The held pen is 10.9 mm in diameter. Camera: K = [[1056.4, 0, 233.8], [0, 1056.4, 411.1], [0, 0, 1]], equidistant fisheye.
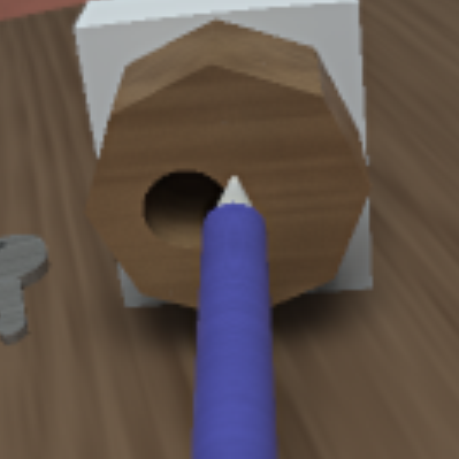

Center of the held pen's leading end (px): (234, 178)
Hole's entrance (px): (186, 209)
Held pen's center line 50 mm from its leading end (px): (234, 331)
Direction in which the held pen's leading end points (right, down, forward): [0.00, -0.63, 0.78]
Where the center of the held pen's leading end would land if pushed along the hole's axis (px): (235, 158)
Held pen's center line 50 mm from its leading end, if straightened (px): (227, 328)
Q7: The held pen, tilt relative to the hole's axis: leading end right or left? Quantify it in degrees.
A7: Left, 1°
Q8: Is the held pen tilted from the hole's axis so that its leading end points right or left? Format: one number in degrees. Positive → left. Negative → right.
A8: 1
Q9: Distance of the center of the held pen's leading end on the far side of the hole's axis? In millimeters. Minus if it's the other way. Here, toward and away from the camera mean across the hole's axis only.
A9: -12.2
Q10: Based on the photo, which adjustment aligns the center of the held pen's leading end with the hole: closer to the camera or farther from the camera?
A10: Farther
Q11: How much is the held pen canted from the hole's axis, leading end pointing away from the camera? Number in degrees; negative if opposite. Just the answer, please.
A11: -1
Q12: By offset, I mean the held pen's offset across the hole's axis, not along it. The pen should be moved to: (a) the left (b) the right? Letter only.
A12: a
